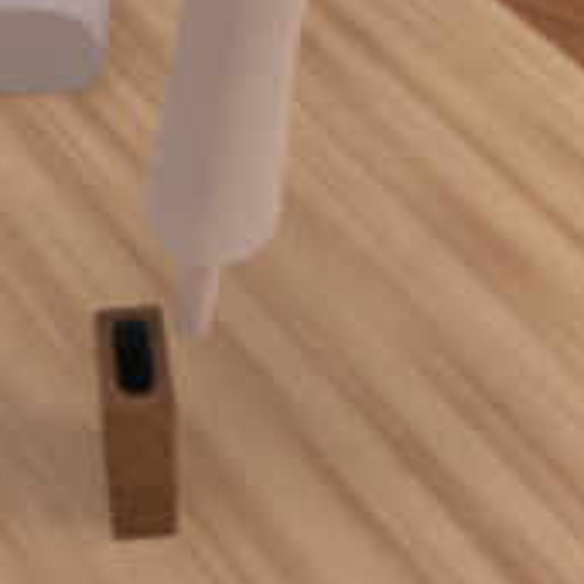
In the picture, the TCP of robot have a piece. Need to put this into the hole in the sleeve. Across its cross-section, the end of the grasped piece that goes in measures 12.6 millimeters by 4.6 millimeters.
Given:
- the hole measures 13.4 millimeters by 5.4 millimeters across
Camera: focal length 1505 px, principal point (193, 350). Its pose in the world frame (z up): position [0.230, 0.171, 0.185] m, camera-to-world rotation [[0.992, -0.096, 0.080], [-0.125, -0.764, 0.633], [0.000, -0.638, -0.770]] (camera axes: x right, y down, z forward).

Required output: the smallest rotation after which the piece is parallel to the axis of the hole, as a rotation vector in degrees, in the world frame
[-5, -5, 0]
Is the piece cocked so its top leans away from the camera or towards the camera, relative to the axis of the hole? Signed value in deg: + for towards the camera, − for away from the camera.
4
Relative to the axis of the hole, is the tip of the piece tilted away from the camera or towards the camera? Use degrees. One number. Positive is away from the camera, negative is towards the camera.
4
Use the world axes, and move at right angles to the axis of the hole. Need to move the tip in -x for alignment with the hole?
Yes
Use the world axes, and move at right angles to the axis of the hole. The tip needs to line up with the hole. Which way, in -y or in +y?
-y
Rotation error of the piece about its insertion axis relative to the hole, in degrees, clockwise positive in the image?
+18
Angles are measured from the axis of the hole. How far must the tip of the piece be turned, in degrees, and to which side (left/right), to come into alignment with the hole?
5 degrees, right
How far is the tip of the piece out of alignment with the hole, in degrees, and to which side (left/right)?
5 degrees, left
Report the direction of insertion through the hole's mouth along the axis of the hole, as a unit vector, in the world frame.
[0.00, 0.00, -1.00]
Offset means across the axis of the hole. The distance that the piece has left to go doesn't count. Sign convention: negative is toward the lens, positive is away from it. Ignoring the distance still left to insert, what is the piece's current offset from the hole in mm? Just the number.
7.1
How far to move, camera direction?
7.1 mm toward the camera.
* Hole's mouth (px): (133, 356)
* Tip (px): (195, 304)
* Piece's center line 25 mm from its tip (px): (214, 180)
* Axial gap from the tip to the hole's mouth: 2.0 mm
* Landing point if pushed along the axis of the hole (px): (195, 314)
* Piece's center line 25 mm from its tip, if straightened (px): (195, 168)
